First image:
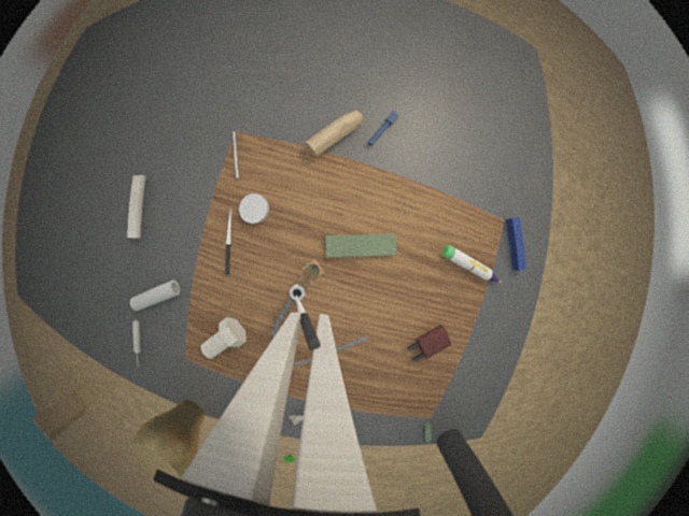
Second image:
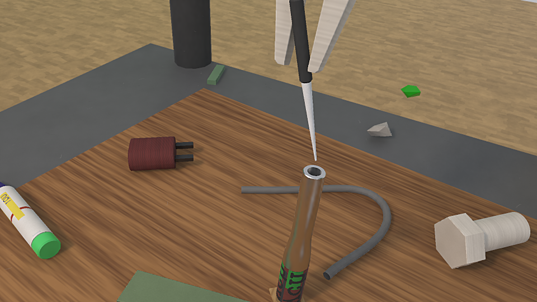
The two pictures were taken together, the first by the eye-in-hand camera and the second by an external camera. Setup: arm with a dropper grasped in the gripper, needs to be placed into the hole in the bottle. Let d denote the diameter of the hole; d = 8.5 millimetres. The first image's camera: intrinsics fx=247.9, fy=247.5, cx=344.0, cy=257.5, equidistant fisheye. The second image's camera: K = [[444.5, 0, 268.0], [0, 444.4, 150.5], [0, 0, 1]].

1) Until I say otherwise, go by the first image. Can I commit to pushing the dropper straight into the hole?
Not yet. Tilt the dropper's back end 16 degrees left, pivoting on its tip. Shift the dropper 1 mm up in the image. Then guide it straight in.
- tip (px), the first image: (296, 296)
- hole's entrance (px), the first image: (297, 293)
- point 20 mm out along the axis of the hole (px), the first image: (292, 299)
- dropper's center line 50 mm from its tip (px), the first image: (304, 317)
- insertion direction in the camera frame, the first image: [0.00, -0.12, 0.99]
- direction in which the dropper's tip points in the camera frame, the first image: [-0.28, -0.13, 0.95]
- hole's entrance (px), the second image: (314, 171)
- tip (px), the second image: (315, 160)
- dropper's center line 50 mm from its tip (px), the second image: (305, 77)
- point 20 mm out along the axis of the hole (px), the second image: (320, 142)
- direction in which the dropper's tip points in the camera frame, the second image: [0.16, 0.87, 0.47]
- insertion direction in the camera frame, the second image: [-0.11, 0.82, 0.56]
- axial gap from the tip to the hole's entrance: 7 mm
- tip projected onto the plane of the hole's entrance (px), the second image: (313, 170)
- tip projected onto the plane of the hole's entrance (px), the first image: (297, 294)
